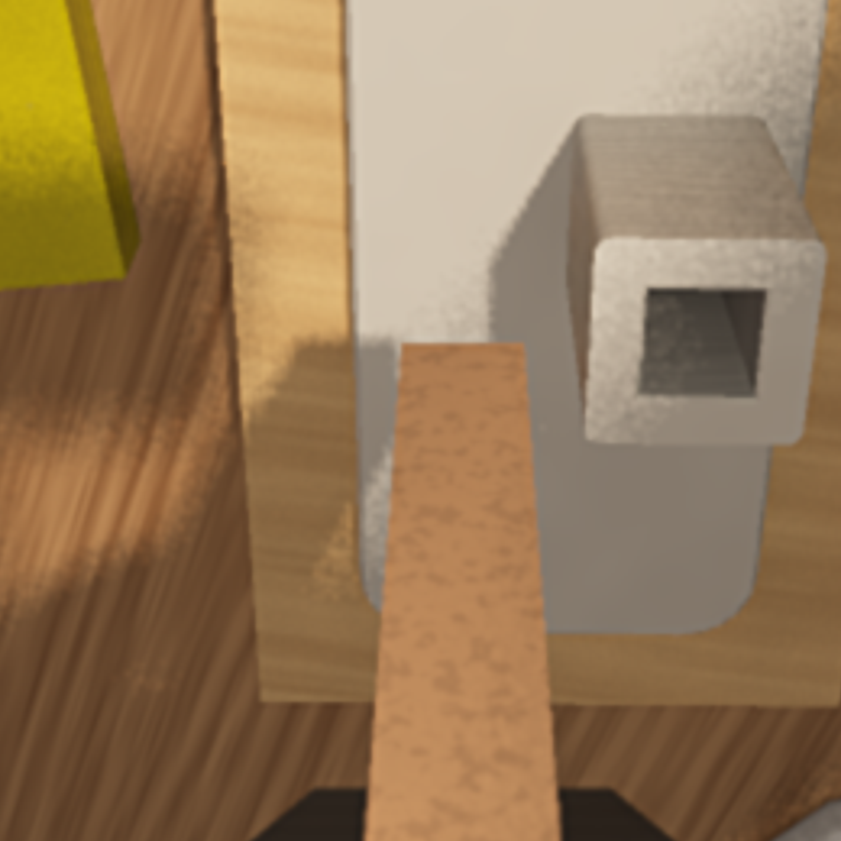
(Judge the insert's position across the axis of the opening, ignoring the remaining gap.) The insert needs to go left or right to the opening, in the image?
Right
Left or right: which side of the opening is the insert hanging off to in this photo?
left
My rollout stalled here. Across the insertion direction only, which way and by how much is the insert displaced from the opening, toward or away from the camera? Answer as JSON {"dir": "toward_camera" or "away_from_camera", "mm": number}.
{"dir": "toward_camera", "mm": 4.8}
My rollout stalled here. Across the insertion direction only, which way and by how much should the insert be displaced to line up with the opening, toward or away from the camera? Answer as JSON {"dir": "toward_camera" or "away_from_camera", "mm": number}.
{"dir": "away_from_camera", "mm": 4.8}
